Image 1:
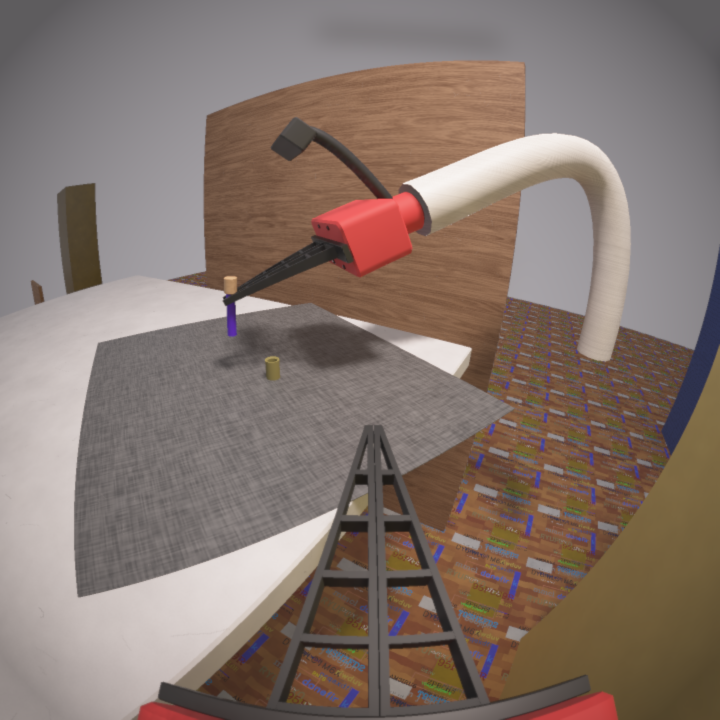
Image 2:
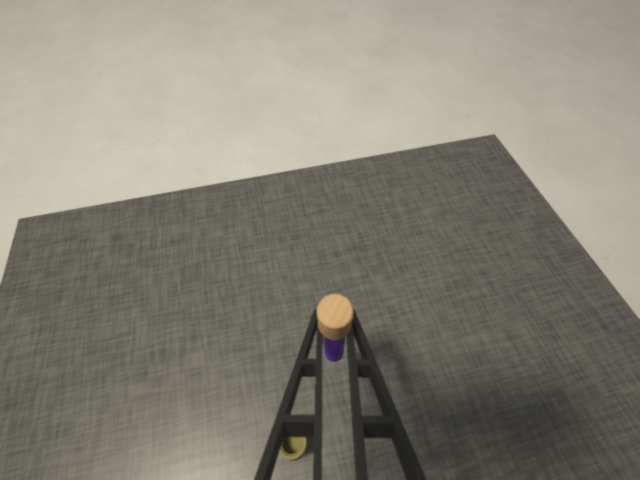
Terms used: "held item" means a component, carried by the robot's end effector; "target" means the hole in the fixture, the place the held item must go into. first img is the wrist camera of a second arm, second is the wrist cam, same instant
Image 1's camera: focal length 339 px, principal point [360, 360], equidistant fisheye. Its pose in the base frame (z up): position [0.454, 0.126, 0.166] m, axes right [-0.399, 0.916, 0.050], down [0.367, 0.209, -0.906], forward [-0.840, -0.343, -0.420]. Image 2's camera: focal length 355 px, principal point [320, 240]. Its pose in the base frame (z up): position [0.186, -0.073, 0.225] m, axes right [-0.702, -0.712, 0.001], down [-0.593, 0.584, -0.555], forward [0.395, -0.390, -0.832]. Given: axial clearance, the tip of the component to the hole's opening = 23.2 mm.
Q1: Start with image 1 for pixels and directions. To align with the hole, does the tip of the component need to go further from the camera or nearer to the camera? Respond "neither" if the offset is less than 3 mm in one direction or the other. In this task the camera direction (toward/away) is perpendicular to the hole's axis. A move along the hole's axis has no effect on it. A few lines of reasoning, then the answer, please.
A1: Tip at [232, 334], hole at [272, 359]
Gap along the axis ≈ 23.2 mm
Pushed straight in, it lands at [234, 355]
Its miss has a component of 7.6 px further from the camera
Scale that way ≈ 0.39 px/mm
Offset = 7.6 / 0.39 = 19.5 mm
Answer: nearer
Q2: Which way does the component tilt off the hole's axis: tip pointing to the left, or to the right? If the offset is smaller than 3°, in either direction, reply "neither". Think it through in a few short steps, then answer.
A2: Tip at [232, 334]
50 mm back along its center line: [230, 287]
If it were straight, that would be at [228, 287]
The difference has a component of 2.1 px to the right
At about 0.99 px/mm, that's 2.1 / 0.99 = 2.1 mm
Its rear end leans asin(2.1 / 50) = 2° that way, so its tip points to the left
Answer: neither
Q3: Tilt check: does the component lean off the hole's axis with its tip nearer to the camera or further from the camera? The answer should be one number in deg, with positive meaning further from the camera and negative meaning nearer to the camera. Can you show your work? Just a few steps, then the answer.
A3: If it were straight, the component would be seen about 70° from end-on
It's seen about 68° from end-on
Its rear end leans 70 - 68 = 2° nearer to the camera, so its tip points further from the camera
Answer: 2
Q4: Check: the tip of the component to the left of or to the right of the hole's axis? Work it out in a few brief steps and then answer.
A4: Tip at [232, 334], hole at [272, 359]
Gap along the axis ≈ 23.2 mm
Pushed straight in, it lands at [234, 355]
Its miss has a component of 37.3 px to the left
Scale that way ≈ 0.95 px/mm
Offset = 37.3 / 0.95 = 39.3 mm
Answer: left
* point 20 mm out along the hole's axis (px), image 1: [271, 341]
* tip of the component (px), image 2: [334, 352]
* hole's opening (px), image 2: [291, 442]
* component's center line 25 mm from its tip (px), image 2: [334, 337]
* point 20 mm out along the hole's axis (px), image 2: [288, 438]
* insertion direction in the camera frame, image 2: [0.00, 0.55, 0.83]
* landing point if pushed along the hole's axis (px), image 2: [332, 364]
